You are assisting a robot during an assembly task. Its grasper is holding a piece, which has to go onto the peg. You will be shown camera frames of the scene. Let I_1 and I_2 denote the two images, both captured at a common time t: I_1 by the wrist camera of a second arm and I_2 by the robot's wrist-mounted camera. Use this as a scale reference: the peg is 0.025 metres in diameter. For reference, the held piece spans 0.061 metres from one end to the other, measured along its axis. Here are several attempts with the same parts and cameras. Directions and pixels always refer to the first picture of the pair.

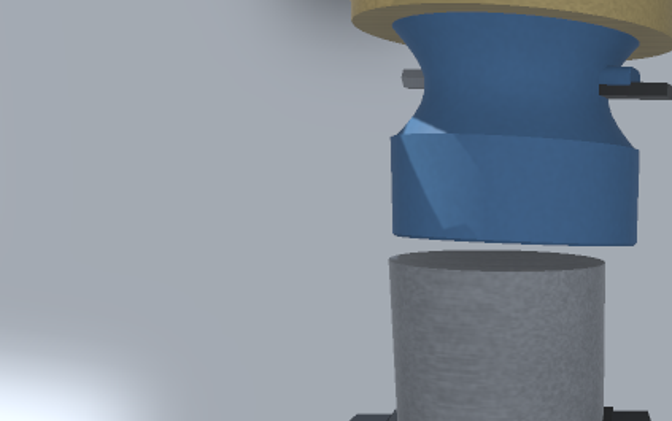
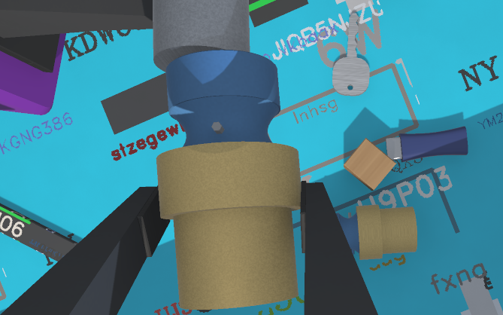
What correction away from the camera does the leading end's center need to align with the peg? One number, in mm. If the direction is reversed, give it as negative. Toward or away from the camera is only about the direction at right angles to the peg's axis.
-4.7
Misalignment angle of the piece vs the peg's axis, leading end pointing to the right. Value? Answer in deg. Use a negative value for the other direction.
-1
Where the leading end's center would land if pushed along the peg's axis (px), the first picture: [517, 256]

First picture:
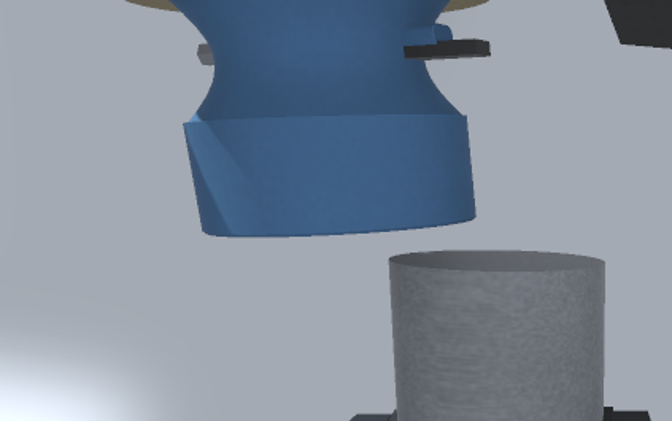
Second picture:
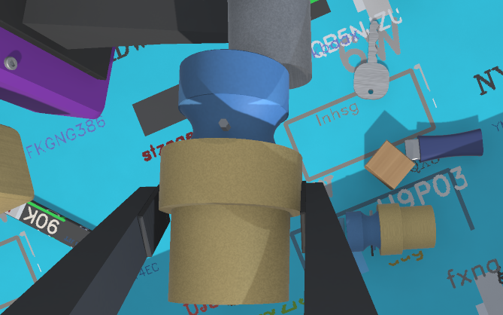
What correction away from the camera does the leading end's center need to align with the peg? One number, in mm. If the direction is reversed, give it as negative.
0.6
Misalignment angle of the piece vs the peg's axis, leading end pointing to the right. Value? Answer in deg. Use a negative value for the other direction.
4
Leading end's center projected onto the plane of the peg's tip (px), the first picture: [346, 259]

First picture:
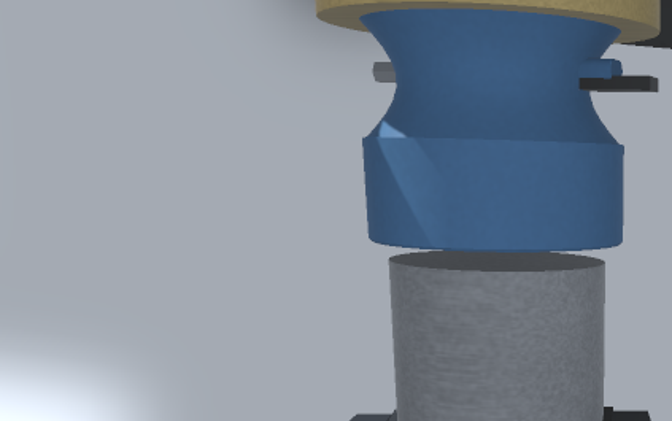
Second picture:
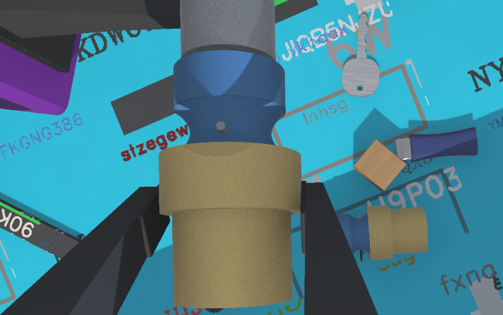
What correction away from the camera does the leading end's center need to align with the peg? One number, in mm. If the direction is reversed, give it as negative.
-0.3
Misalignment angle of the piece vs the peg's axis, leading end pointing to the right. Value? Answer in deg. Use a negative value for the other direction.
0
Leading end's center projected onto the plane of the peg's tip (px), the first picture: [498, 259]

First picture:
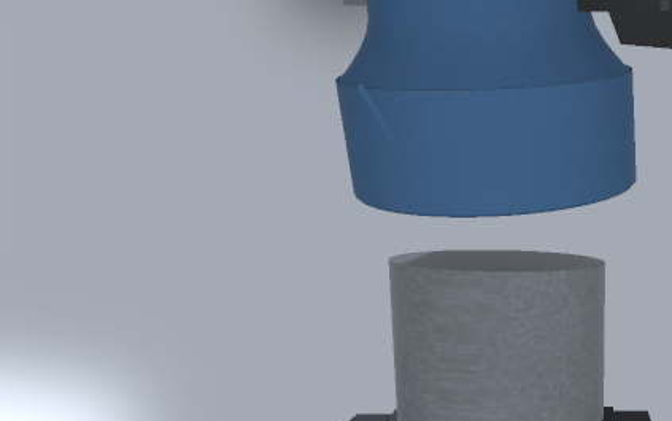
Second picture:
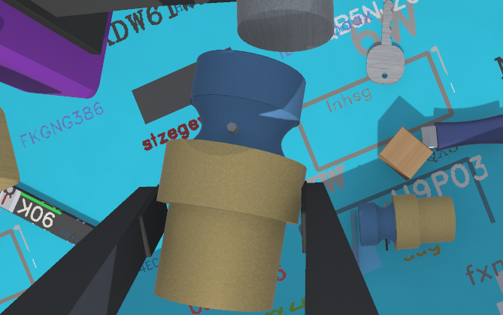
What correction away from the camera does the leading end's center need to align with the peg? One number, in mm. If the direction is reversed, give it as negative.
10.4
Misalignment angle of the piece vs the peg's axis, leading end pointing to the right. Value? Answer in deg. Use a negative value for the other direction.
4
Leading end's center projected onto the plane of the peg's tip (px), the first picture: [499, 269]

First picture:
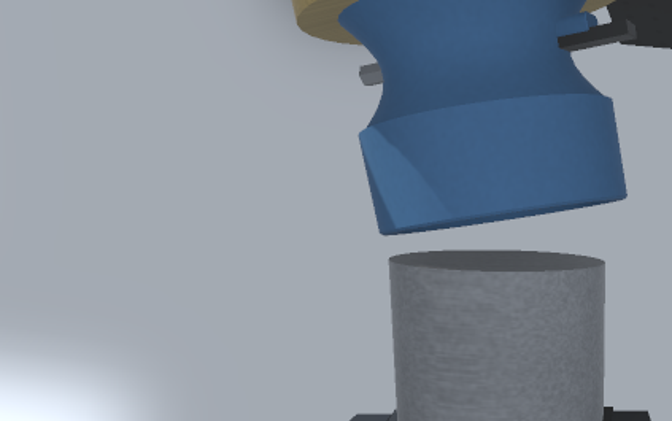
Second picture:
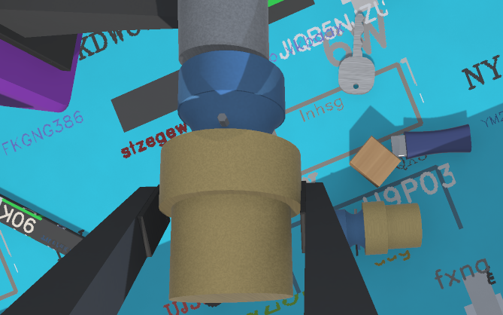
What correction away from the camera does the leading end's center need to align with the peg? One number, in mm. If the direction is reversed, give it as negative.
-1.9
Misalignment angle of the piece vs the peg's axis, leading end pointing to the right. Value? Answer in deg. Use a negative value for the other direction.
10
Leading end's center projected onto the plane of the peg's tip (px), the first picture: [506, 258]

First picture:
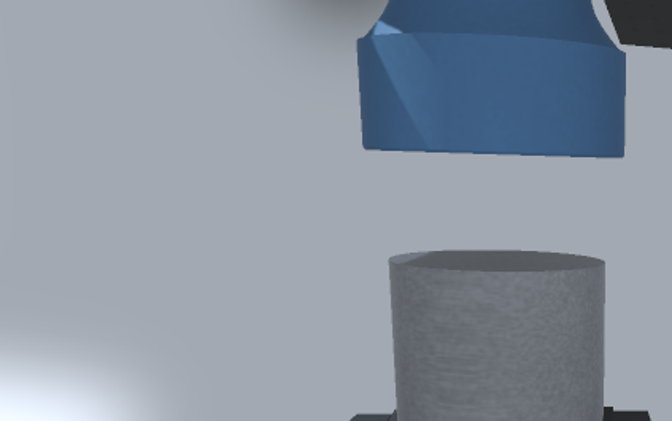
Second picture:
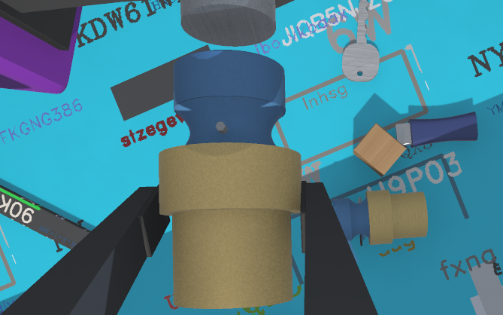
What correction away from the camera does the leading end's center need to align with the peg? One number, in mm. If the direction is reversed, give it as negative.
0.0
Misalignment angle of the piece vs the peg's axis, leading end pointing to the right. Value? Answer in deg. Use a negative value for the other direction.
0
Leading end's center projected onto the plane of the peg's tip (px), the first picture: [498, 259]
